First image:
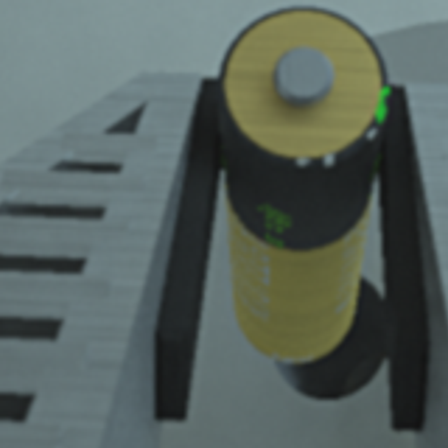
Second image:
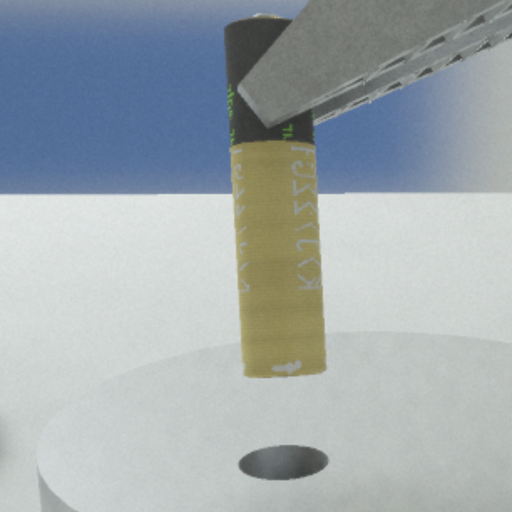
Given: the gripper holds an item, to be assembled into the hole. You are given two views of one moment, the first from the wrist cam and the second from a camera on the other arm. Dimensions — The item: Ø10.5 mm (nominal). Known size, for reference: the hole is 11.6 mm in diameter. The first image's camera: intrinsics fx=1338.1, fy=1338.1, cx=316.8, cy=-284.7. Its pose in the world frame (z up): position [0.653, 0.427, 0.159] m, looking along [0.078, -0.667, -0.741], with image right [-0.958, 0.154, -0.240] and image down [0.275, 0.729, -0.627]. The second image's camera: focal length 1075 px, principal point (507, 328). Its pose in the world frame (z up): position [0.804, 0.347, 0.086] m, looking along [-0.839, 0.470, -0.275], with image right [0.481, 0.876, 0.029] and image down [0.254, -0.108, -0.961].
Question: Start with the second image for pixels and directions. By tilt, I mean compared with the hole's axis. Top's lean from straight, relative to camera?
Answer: 15° away from the camera.
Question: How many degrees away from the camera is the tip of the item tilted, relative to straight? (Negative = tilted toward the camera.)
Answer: -15°
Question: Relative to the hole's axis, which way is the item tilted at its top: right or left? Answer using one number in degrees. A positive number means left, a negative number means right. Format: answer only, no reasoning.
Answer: 1
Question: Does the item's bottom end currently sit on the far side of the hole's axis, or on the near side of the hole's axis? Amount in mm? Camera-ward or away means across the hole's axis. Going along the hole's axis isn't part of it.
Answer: near side, 0.3 mm
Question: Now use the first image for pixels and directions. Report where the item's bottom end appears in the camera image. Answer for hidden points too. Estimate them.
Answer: (294, 298)
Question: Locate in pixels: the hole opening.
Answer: (330, 332)
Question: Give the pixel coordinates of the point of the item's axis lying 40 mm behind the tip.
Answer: (302, 108)
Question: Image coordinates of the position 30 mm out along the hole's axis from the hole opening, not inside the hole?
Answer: (238, 220)
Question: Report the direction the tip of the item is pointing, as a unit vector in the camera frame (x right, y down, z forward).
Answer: [-0.03, 0.64, 0.77]
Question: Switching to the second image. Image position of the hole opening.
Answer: (284, 462)
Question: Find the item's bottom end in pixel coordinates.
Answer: (285, 375)
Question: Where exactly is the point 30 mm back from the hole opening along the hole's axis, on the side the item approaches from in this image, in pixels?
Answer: (277, 235)
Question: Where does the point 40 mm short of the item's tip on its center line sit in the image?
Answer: (268, 58)
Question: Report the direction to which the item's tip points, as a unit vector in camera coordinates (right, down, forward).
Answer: [0.05, 1.00, 0.02]
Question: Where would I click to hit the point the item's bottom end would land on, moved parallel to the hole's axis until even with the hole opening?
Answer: (287, 462)
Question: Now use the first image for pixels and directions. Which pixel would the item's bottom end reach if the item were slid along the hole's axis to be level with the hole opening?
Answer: (326, 337)
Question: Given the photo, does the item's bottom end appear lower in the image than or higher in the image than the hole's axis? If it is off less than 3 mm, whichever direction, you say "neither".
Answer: neither
